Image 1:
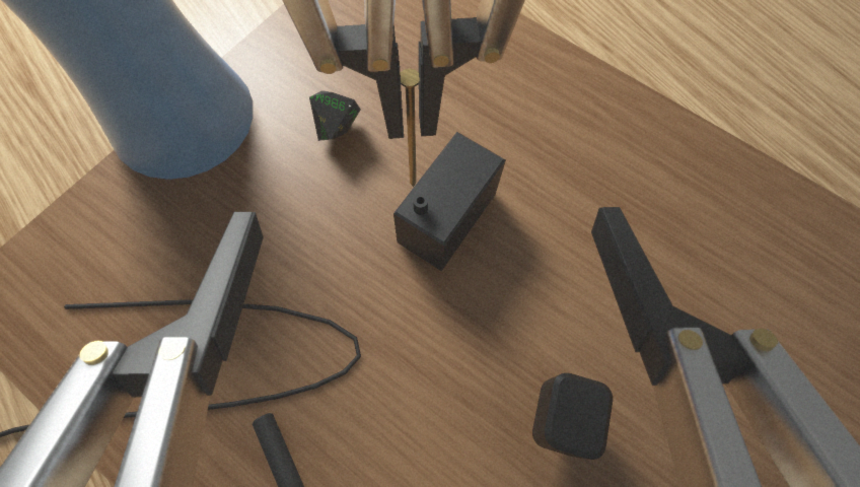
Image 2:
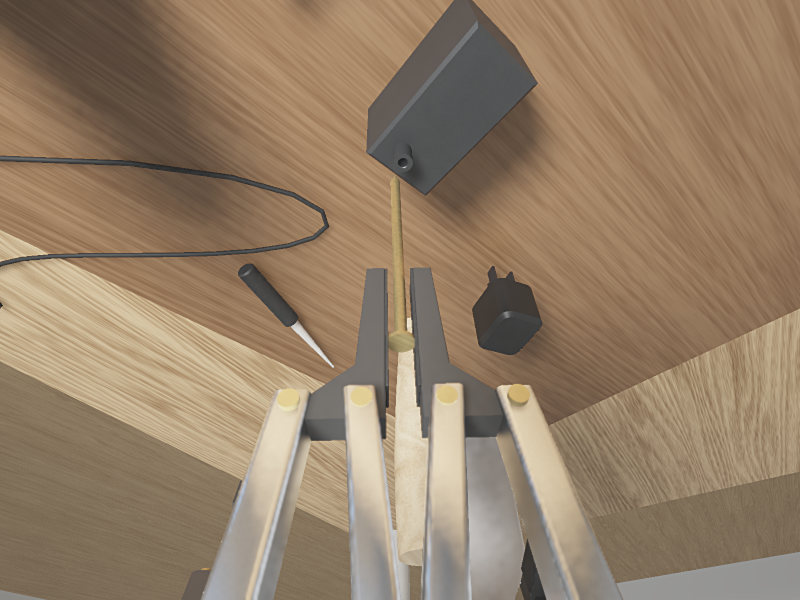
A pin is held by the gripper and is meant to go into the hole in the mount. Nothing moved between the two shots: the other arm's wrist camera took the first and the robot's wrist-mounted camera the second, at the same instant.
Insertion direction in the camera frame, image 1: [-0.02, 0.36, 0.93]
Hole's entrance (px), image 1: x=420, y=200
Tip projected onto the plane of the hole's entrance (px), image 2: x=394, y=158
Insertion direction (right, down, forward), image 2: [-0.03, -0.71, 0.71]
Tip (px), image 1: x=413, y=186
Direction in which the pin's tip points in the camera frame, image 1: [-0.02, 0.36, 0.93]
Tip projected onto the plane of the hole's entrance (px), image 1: x=413, y=197
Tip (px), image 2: x=394, y=175

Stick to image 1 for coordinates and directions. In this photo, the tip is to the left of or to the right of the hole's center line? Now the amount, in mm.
Left, 3.5 mm

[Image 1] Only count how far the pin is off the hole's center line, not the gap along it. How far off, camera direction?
1.6 mm too far from the camera.

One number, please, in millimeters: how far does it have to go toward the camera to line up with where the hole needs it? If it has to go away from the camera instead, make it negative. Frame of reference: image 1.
+1.6 mm
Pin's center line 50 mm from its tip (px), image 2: x=398, y=266
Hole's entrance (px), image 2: x=403, y=163
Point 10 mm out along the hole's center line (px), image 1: x=420, y=191
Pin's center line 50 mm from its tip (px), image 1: x=411, y=126
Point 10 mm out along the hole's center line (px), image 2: x=403, y=176
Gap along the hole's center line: 12.1 mm

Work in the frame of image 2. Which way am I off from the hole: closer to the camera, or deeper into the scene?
Closer to the camera.

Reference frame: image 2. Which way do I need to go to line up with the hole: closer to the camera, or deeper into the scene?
Deeper into the scene.
